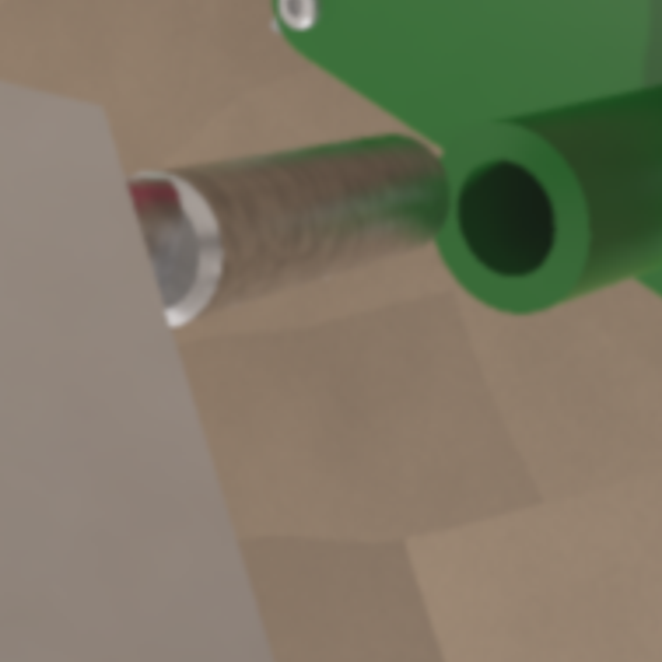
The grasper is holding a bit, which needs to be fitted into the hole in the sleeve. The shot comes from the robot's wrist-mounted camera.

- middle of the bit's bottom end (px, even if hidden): (399, 191)
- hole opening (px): (505, 218)
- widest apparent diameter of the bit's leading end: 96 px
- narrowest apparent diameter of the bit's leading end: 85 px
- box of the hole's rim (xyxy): [456, 159, 556, 277]
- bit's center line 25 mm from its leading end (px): (215, 234)
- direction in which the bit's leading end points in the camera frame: [0.53, 0.02, 0.85]
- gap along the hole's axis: 10 mm
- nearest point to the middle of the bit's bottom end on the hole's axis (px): (419, 243)
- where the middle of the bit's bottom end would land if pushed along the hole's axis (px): (485, 170)

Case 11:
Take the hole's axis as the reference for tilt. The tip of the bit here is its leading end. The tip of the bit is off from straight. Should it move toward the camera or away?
toward

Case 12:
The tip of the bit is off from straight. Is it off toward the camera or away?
away

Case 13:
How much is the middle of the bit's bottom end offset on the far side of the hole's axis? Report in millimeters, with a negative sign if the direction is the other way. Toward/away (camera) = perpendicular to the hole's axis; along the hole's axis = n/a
0

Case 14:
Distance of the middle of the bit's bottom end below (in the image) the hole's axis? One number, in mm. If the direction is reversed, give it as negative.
-4

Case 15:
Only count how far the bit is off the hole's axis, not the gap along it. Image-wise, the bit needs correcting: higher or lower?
Lower
